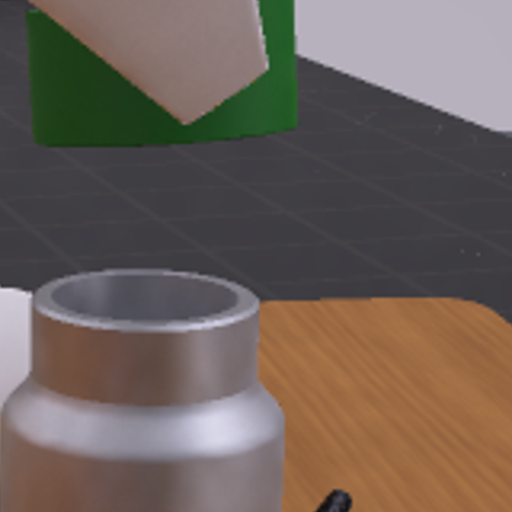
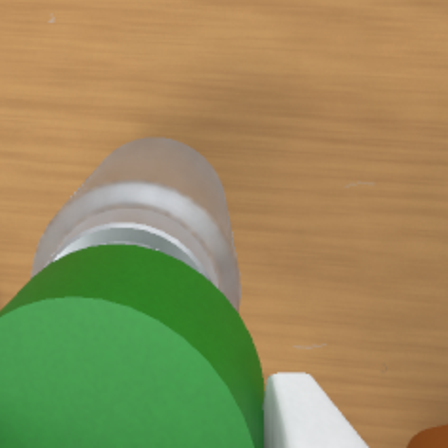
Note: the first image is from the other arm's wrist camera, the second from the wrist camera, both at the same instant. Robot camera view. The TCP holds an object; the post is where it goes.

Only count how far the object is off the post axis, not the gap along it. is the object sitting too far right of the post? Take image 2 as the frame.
yes
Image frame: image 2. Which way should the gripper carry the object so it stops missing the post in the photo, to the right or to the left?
It should carry it to the left.
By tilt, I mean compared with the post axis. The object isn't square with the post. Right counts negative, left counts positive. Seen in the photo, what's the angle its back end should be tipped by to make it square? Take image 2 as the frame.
-6°
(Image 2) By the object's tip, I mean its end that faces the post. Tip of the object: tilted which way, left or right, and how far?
6° to the right
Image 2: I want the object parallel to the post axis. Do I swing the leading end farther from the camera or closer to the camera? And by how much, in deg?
farther, 4°
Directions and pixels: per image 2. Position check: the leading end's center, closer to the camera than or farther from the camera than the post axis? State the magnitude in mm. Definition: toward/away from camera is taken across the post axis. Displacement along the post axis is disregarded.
closer, 2.4 mm
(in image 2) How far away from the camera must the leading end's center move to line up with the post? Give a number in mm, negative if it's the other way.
2.4
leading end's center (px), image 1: (164, 134)
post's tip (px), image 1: (144, 296)
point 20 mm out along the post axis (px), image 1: (147, 168)
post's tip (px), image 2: (124, 322)
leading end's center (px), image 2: (125, 383)
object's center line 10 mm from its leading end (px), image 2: (107, 424)
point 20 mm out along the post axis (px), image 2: (109, 375)
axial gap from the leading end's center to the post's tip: 25.7 mm
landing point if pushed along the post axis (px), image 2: (140, 313)
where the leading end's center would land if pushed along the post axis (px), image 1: (160, 301)
